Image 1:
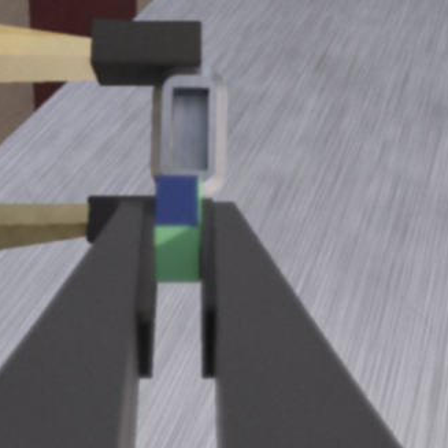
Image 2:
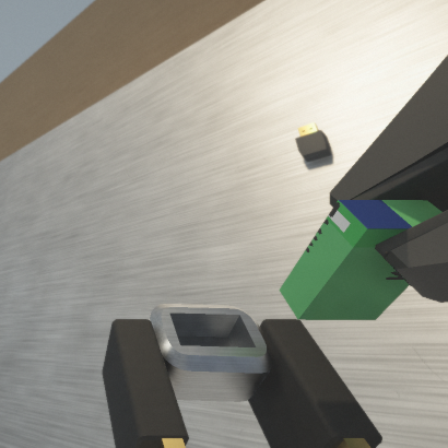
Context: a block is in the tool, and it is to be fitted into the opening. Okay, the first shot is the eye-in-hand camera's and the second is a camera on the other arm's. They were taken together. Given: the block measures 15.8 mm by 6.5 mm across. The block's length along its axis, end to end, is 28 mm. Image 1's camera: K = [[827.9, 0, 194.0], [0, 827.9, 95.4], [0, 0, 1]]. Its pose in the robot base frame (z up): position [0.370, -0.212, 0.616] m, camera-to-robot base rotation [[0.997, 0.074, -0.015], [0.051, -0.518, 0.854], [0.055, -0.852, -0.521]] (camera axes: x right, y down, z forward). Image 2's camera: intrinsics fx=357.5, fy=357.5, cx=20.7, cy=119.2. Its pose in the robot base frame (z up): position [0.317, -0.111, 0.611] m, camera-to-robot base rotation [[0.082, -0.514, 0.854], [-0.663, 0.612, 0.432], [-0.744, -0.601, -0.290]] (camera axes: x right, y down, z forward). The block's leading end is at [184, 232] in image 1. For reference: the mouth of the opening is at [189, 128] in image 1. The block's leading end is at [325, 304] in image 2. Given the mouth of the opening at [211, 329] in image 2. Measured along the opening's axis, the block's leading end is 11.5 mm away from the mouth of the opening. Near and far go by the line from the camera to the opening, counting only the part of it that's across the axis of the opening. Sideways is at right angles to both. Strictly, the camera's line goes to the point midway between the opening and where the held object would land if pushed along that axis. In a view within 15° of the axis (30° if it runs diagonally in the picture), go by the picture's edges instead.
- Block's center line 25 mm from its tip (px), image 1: [177, 228]
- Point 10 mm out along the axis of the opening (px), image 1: [189, 120]
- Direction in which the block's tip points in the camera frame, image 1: [0.03, 0.18, 0.98]
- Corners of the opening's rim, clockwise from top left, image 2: [169, 312], [239, 314], [256, 347], [180, 345]
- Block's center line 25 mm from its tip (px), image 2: [389, 224]
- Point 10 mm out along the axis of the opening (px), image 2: [223, 304]
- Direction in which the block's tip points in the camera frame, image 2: [0.00, 0.84, 0.54]
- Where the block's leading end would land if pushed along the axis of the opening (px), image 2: [303, 334]
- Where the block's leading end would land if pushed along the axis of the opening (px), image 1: [185, 233]
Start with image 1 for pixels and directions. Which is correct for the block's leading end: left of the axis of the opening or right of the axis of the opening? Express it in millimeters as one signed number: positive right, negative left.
-1
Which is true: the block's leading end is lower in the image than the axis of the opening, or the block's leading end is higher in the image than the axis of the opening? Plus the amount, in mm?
Lower, 21 mm
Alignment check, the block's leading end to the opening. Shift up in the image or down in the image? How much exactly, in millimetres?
Up, 21 mm
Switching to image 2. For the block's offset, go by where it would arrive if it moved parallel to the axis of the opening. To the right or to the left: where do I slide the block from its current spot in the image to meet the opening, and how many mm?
To the left, 14 mm
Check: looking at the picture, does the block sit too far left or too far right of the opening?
Too far right
